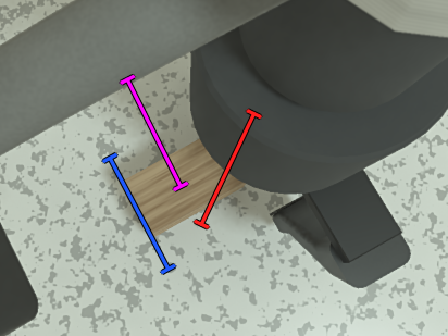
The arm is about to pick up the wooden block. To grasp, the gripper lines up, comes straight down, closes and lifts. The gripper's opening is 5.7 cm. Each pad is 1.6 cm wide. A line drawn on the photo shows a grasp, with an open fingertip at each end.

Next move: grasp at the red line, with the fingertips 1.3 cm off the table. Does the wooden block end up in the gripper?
No.
